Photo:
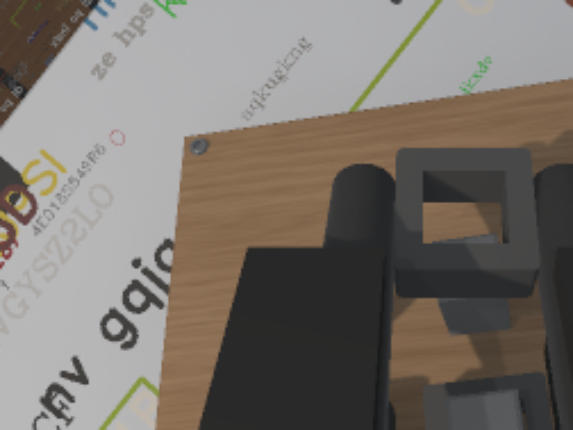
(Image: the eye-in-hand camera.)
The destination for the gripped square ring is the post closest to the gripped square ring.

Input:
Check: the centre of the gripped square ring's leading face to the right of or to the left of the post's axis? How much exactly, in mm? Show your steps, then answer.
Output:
Leading end at (462, 237), post at (467, 265)
Gap along the axis ≈ 15.7 mm
Pushed straight on, it lands at (470, 267)
Its miss has a component of 2.8 px right
Scale that way ≈ 4.4 px/mm
Offset = 2.8 / 4.4 = 0.6 mm
Final answer: Right, 0.6 mm

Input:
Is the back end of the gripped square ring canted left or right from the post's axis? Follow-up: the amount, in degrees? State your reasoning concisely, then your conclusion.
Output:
Leading end at (462, 237)
10 mm back along its center line: (464, 213)
If it were straight, that would be at (457, 215)
The difference has a component of 7.8 px right
At about 5.0 px/mm, that's 7.8 / 5.0 = 1.6 mm
Its back end leans asin(1.6 / 10) = 9° that way, so its leading end points left
Final answer: Right, 9°

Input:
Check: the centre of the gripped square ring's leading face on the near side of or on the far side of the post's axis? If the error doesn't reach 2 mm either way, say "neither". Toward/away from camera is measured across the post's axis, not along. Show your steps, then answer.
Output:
Leading end at (462, 237), post at (467, 265)
Gap along the axis ≈ 15.7 mm
Pushed straight on, it lands at (470, 267)
Its miss has a component of 3.0 px to the near side
Scale that way ≈ 4.03 px/mm
Offset = 3.0 / 4.03 = 0.7 mm
Final answer: neither

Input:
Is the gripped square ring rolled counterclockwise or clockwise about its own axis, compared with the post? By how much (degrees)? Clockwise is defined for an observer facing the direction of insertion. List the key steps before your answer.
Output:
Across its leading end, its midline runs from (397, 237) to (528, 237)
Matched to the post, that would run from (397, 241) to (528, 233)
So it's rolled about 4° clockwise
Final answer: Clockwise, 4°

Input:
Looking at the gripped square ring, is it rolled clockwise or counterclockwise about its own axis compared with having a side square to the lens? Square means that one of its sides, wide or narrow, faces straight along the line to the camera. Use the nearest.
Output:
Counterclockwise

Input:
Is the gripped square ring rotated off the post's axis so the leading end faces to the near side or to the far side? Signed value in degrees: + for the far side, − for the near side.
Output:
0
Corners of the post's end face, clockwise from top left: (436, 242), (493, 235), (499, 288), (440, 296)
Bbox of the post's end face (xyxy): [436, 235, 499, 296]
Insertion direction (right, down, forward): [0.15, 0.51, 0.85]
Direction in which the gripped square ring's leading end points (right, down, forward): [0.00, 0.54, 0.84]
